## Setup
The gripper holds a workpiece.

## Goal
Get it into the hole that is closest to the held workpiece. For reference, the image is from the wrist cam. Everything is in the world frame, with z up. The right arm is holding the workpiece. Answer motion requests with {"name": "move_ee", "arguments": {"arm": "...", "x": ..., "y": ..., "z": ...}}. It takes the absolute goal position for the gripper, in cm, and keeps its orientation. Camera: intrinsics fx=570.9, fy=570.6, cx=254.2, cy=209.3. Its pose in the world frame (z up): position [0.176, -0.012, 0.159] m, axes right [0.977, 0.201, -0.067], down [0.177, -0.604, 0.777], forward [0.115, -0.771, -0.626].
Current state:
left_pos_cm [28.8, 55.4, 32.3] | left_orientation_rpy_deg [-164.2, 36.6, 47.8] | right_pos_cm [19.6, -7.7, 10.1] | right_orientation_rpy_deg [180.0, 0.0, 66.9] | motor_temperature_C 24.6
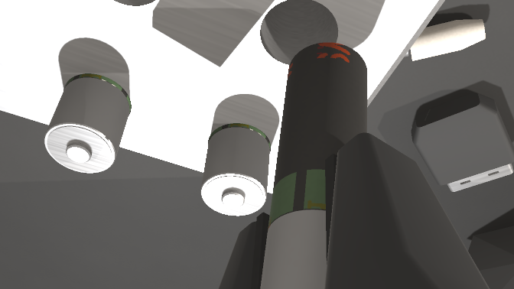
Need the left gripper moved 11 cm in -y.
{"name": "move_ee", "arguments": {"arm": "left", "x": 28.8, "y": 44.4, "z": 32.3}}

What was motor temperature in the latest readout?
24.6 C

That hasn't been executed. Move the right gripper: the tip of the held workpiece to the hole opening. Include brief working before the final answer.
Now at [19.6, -7.7, 10.1]
Move by [-0.6, 0.1, -0.9]
x: 19.6 - 0.6 = 19.0
y: -7.7 + 0.1 = -7.6
z: 10.1 - 0.9 = 9.2
So: {"name": "move_ee", "arguments": {"arm": "right", "x": 19.0, "y": -7.6, "z": 9.2}}
